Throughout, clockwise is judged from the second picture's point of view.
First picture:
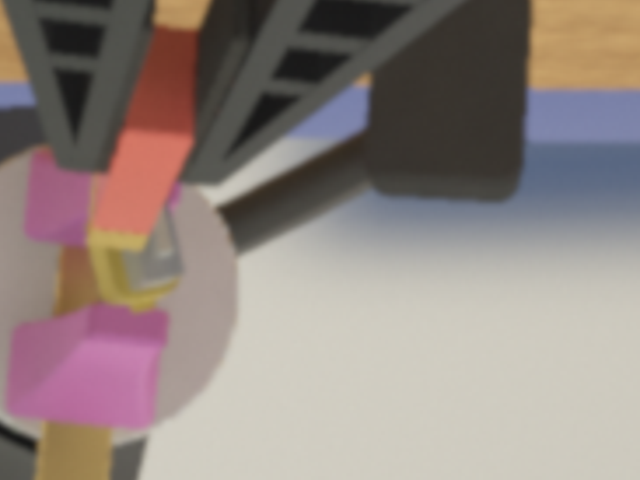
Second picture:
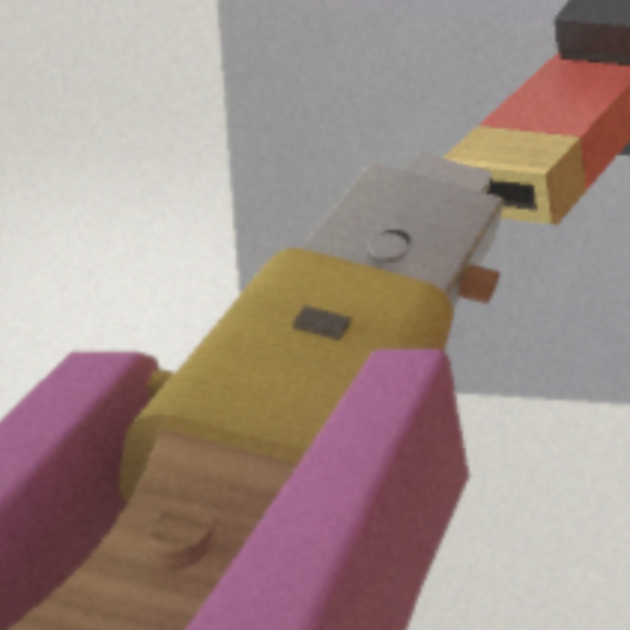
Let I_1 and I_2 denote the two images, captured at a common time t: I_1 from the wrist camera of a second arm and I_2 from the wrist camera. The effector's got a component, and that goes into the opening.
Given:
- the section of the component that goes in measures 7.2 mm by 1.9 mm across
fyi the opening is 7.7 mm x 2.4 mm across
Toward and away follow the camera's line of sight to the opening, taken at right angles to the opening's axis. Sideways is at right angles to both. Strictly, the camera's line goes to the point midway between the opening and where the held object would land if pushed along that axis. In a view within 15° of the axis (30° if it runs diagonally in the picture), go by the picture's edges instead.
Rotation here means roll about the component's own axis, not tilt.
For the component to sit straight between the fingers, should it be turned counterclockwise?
Yes
